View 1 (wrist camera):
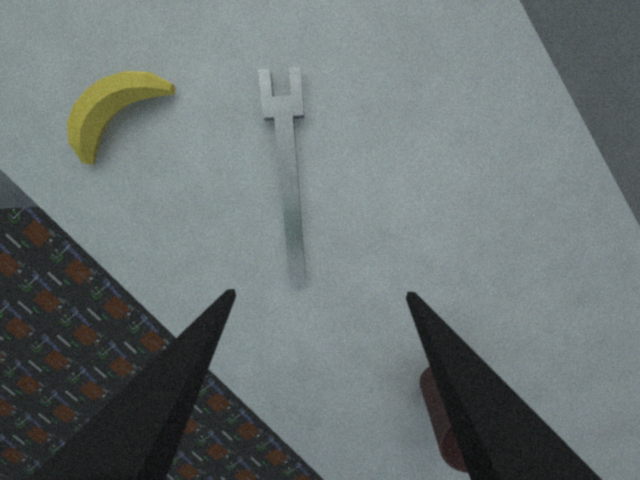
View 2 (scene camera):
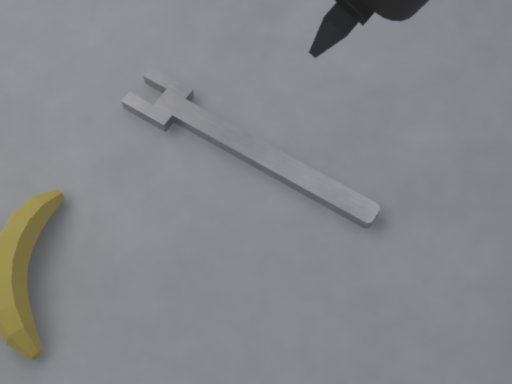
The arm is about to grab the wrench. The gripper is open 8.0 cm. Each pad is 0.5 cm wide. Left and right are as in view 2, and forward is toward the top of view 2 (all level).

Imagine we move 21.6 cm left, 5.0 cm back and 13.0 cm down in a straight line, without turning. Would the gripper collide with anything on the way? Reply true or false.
false
